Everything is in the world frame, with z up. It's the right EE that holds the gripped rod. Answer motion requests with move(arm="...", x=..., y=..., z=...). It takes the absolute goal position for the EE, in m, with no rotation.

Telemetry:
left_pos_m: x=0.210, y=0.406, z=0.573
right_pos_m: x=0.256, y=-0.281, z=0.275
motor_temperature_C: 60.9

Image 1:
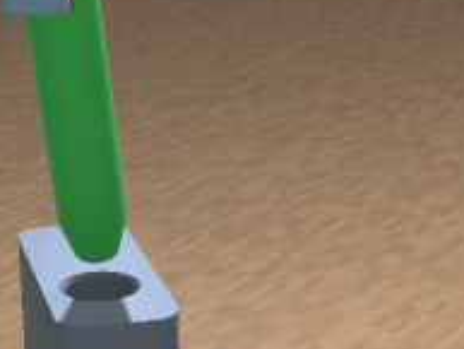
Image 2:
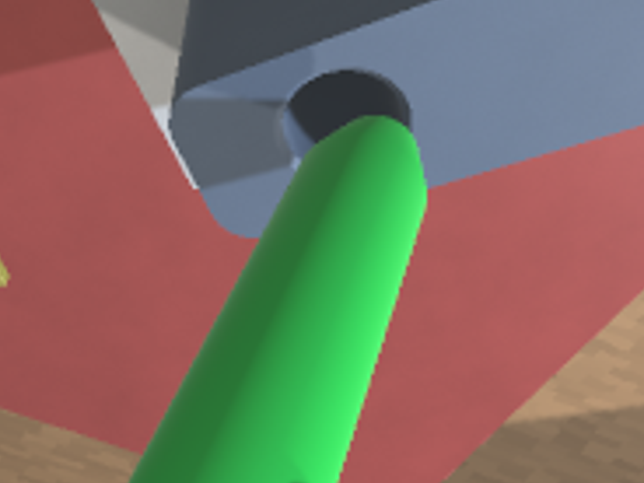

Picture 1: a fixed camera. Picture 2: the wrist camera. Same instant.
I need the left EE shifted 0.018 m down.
move(arm="left", x=0.210, y=0.406, z=0.555)
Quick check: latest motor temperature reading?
60.9 C
